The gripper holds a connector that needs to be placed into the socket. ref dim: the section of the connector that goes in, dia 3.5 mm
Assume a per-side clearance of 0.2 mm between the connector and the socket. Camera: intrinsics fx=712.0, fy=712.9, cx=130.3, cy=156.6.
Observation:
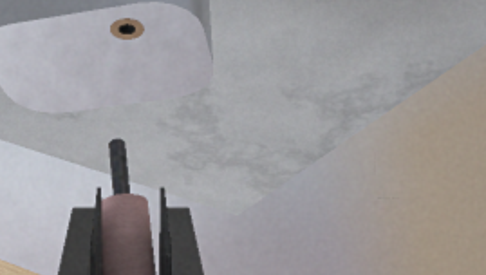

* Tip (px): (116,141)
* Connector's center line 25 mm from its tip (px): (127,257)
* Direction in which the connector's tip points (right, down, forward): [-0.09, -0.89, 0.44]
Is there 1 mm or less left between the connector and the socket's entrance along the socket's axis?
No
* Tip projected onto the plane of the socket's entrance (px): (117,31)
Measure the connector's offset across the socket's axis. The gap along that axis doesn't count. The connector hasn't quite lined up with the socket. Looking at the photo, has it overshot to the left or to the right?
It has overshot to the left.
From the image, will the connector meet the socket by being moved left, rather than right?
No
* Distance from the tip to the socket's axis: 2 mm
